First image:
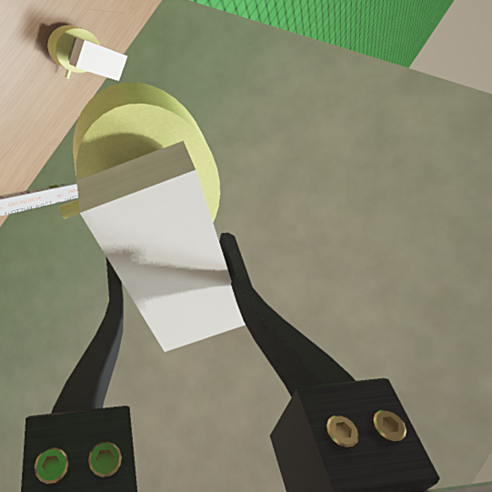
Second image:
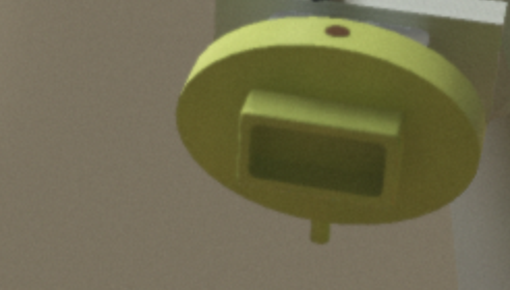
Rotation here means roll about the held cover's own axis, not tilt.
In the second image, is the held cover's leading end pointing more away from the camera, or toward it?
toward
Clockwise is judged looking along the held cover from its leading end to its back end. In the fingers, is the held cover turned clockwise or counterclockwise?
clockwise
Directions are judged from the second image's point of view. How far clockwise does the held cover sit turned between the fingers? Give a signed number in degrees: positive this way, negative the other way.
19
